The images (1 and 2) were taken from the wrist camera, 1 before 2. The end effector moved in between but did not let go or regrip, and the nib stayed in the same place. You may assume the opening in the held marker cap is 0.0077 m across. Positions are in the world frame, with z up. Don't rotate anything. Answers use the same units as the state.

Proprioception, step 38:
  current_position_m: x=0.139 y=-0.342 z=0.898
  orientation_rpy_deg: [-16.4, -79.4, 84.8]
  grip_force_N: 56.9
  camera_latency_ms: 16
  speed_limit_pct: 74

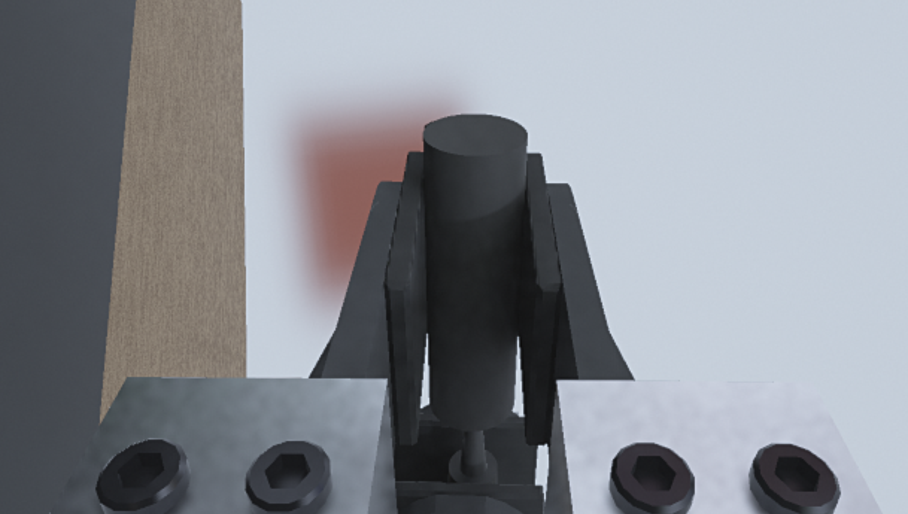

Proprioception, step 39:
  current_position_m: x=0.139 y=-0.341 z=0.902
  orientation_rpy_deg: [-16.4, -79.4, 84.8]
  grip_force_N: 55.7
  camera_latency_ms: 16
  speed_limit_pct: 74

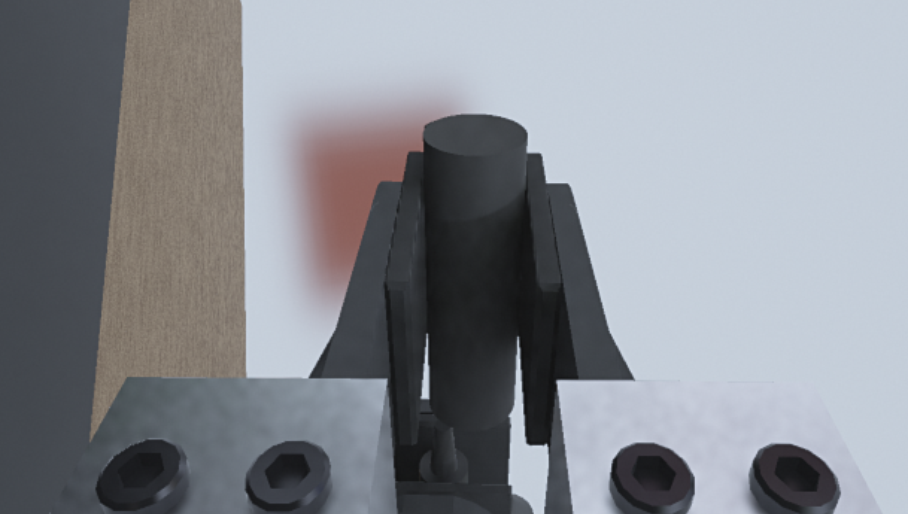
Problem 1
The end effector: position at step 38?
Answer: x=0.139 y=-0.342 z=0.898
